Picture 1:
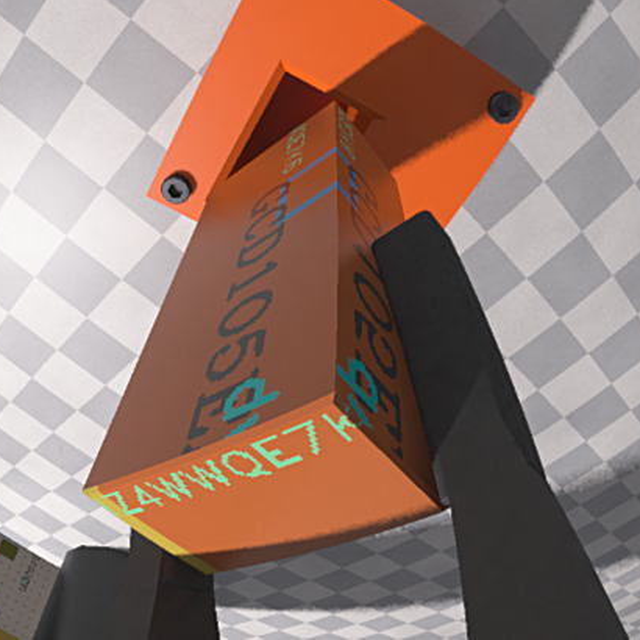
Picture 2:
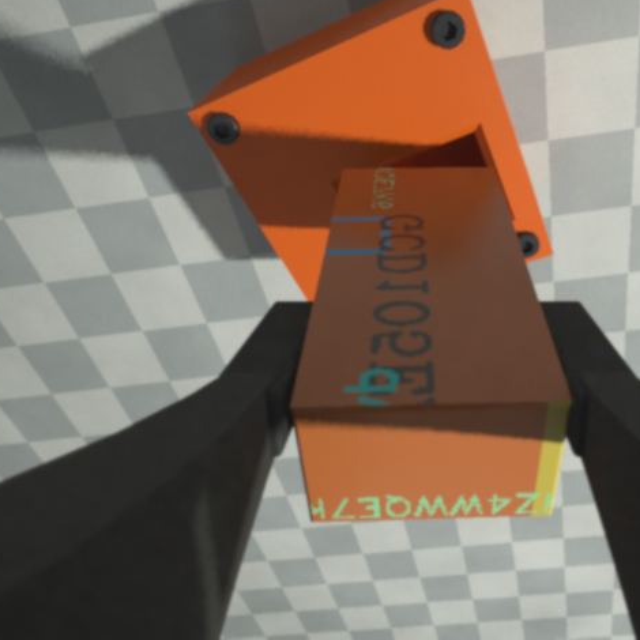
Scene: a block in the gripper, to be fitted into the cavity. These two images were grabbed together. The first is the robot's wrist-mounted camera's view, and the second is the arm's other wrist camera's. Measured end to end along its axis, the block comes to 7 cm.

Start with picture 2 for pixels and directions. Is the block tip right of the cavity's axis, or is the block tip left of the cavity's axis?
left
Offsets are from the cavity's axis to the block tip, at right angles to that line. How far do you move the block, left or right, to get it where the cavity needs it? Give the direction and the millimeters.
1 mm right
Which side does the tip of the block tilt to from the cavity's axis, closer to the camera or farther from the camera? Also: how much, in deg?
1° farther
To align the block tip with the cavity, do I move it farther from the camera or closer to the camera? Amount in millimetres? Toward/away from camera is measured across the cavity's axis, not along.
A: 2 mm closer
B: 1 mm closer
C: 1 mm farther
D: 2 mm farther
D
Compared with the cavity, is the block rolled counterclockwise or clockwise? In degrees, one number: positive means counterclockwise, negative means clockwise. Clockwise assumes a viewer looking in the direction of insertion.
-22
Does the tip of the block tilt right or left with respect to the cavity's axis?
left
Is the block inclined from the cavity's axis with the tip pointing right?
no
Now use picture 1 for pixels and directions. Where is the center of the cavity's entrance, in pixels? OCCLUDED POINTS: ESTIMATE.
(292, 161)
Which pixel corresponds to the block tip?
(302, 184)
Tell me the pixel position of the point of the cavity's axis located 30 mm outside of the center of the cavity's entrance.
(285, 227)
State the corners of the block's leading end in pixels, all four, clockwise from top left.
(214, 191), (334, 103), (392, 179), (273, 255)
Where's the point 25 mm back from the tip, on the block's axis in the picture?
(294, 255)
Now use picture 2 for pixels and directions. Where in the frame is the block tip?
(419, 211)
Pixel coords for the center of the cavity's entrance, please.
(424, 201)
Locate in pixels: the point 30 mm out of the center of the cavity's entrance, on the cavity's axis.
(421, 271)
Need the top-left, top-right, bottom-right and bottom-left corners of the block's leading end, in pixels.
(345, 170), (491, 168), (486, 249), (352, 251)
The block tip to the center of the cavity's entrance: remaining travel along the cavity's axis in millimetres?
10 mm
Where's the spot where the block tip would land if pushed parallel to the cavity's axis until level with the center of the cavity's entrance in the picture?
(420, 191)
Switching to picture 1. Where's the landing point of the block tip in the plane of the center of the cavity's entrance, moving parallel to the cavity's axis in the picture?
(303, 166)
